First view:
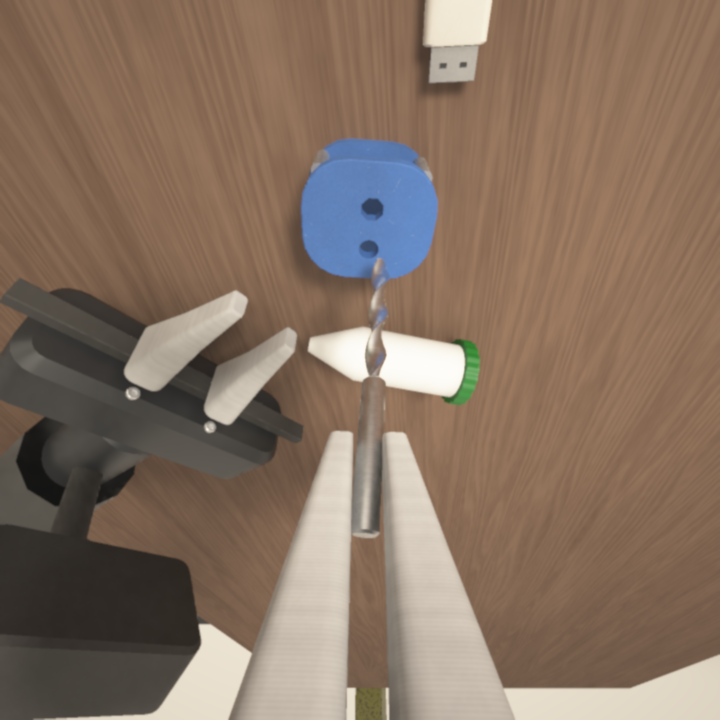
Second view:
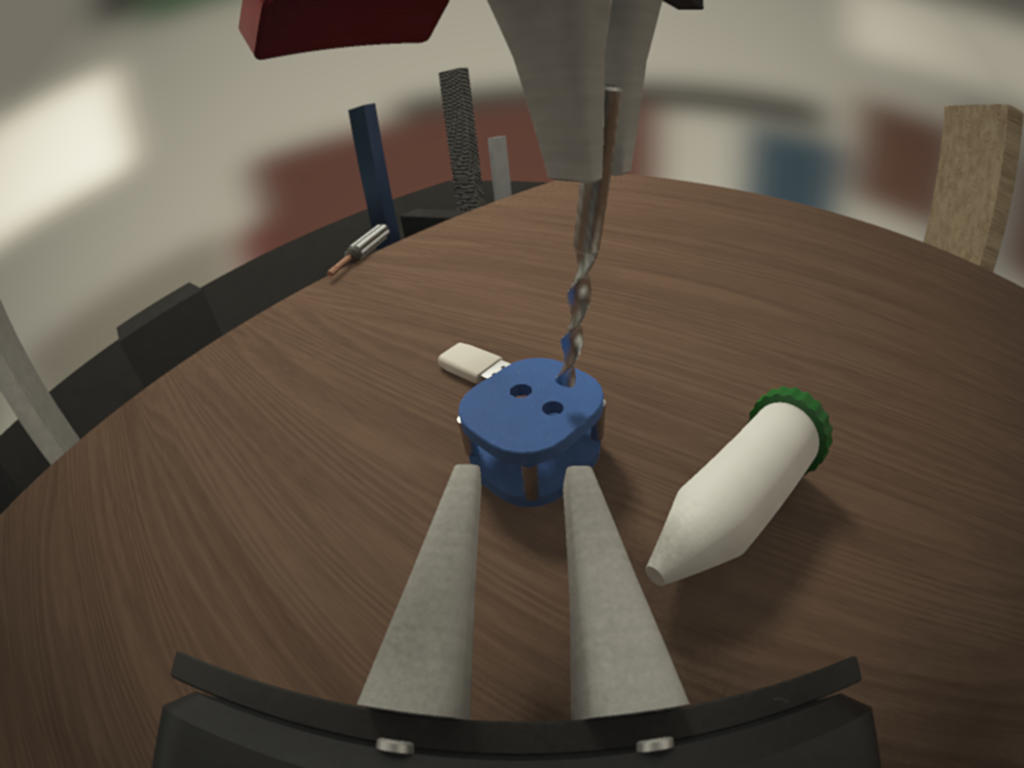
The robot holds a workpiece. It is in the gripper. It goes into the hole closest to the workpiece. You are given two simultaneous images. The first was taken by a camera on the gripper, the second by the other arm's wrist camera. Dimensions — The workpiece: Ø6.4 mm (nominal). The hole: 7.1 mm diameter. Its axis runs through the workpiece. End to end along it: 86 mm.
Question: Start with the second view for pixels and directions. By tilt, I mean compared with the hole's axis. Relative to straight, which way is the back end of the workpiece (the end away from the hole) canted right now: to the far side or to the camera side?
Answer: Camera side

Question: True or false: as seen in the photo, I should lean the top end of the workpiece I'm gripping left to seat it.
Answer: True

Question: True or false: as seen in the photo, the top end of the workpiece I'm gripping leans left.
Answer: False

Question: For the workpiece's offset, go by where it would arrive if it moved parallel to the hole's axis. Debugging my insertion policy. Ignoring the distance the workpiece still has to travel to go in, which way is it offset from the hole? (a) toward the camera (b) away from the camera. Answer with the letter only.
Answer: b

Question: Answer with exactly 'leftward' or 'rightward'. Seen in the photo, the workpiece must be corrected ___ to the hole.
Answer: leftward

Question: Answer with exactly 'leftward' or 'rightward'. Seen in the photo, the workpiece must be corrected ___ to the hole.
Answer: leftward

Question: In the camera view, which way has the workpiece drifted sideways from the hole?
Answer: To the right
